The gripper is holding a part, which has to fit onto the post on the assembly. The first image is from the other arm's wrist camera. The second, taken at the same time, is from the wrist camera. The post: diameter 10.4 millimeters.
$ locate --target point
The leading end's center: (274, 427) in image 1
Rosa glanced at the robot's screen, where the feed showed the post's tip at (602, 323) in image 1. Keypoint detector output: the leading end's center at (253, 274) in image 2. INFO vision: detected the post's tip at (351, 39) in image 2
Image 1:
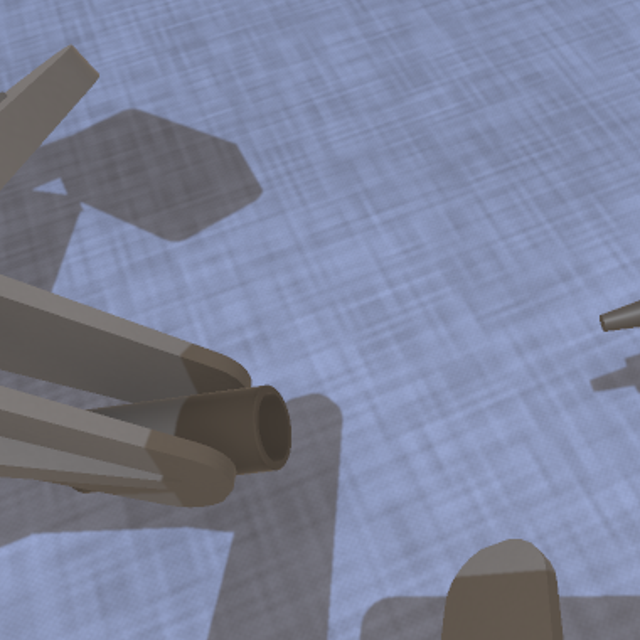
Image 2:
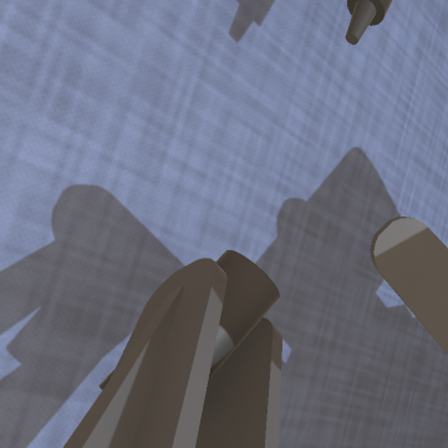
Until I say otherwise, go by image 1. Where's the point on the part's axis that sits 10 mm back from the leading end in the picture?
(219, 434)

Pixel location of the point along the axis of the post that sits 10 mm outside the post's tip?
(548, 336)

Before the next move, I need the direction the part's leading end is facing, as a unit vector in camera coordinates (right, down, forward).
[0.98, -0.13, -0.15]

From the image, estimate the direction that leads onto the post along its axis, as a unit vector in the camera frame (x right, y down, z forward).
[0.96, -0.25, 0.12]

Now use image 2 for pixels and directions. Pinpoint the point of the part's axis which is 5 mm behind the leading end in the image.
(237, 291)

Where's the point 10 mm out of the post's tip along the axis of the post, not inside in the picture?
(336, 73)

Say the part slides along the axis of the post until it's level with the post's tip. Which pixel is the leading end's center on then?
(355, 51)

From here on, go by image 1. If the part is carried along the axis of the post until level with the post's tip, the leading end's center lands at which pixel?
(608, 342)

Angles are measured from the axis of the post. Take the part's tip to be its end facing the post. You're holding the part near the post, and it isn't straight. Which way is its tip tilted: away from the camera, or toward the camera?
toward

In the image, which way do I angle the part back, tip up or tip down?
Tip up

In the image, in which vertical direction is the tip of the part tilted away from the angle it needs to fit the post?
Down

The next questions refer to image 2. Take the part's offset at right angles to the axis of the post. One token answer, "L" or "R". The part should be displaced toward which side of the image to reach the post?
L

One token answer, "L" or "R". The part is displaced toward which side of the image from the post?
R
